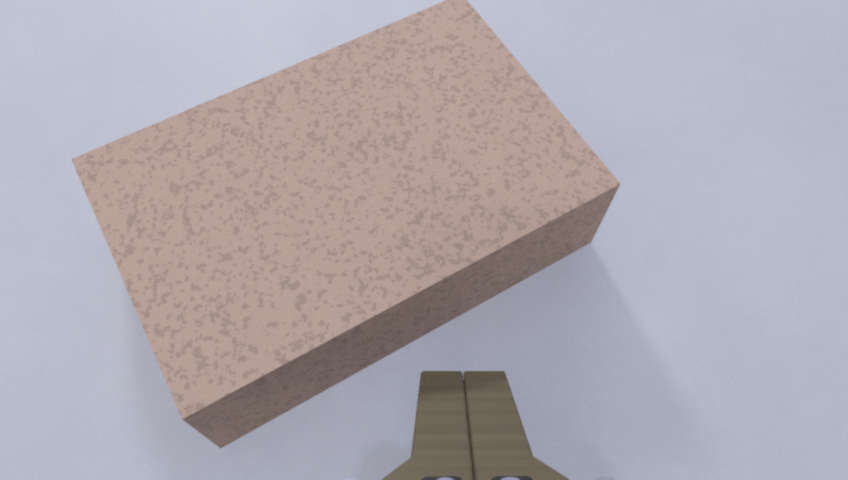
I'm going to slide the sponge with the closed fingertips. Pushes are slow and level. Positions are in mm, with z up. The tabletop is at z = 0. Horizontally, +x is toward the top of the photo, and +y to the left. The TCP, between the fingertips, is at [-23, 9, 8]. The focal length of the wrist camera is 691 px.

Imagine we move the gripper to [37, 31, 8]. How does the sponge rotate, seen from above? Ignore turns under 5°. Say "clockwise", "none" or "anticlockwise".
anticlockwise
